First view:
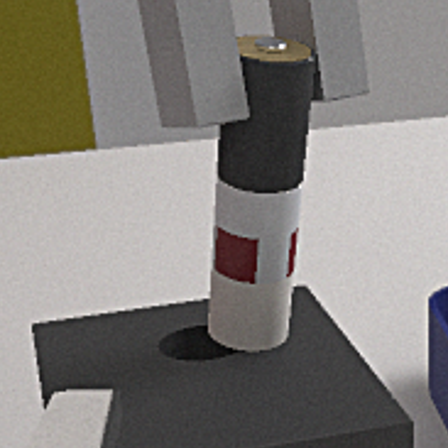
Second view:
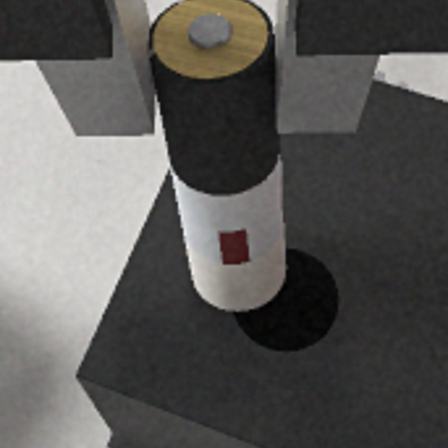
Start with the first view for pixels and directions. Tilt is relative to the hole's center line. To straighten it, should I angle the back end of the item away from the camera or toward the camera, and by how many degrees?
Away from the camera, 7.9 degrees
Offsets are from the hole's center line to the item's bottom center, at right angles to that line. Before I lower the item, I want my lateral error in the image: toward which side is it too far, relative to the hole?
The right.
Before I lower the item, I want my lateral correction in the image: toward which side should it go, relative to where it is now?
The left.
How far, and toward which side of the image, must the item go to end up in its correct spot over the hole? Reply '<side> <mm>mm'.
left 10.3mm
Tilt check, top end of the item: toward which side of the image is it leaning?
Right
